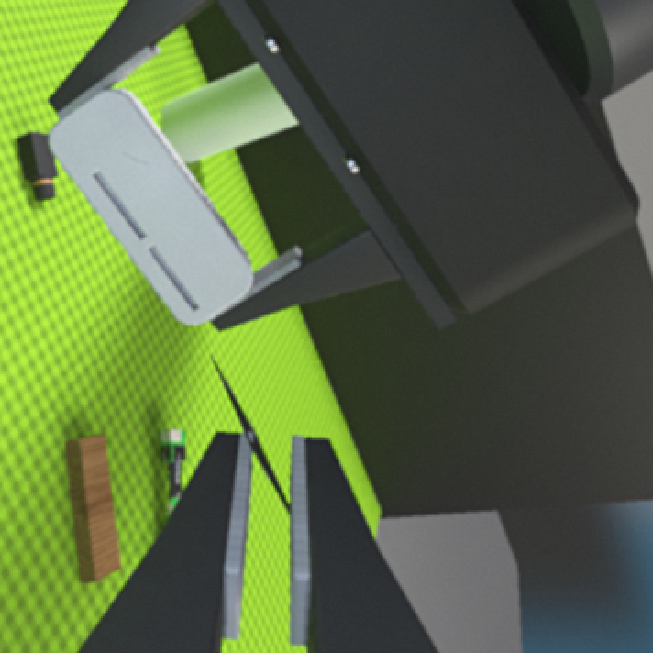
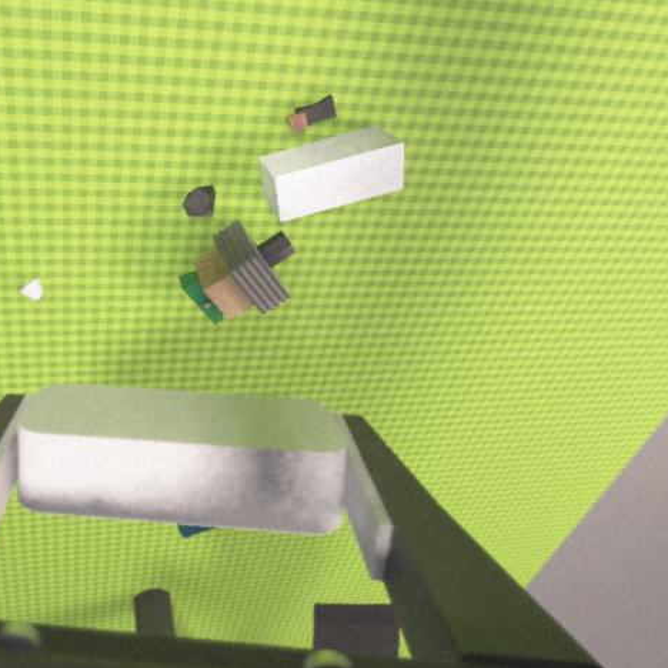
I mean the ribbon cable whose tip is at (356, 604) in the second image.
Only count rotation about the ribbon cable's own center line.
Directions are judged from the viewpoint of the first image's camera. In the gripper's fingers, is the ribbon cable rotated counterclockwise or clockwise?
counterclockwise

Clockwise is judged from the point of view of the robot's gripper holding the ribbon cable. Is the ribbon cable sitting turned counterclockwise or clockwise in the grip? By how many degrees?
30° counterclockwise

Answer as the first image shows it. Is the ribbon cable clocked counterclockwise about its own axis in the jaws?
yes

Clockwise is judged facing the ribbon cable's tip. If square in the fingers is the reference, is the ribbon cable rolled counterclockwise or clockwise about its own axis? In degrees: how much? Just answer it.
30° clockwise

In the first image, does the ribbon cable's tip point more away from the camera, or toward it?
away
